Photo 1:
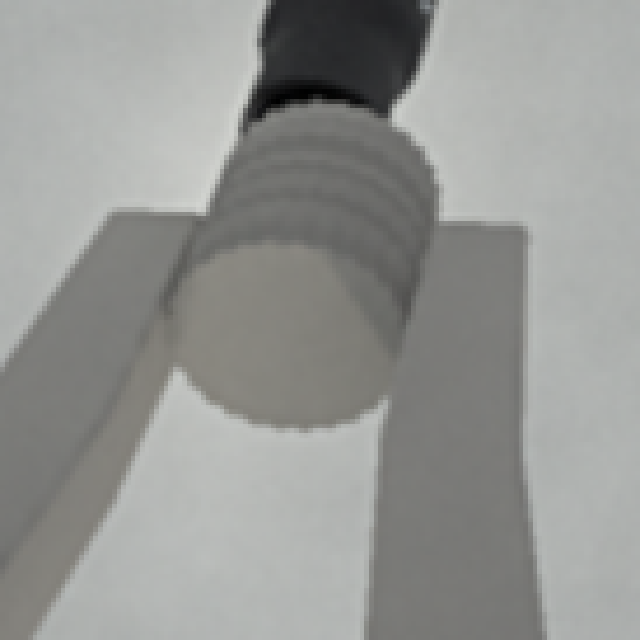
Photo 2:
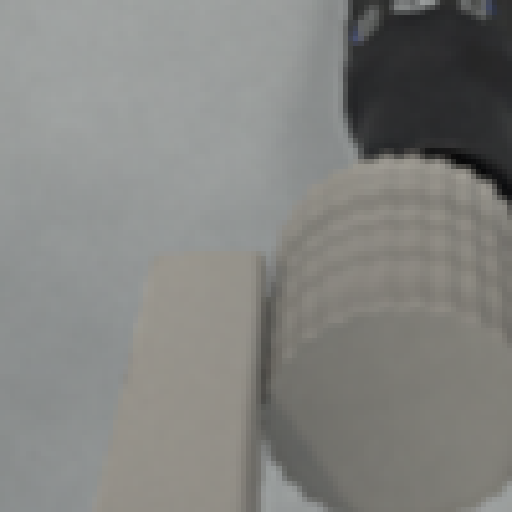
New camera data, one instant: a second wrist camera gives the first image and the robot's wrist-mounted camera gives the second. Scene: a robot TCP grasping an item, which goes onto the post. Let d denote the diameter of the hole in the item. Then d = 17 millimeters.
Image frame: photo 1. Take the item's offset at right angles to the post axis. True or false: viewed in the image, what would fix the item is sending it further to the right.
False
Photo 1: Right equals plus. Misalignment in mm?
3.8 mm
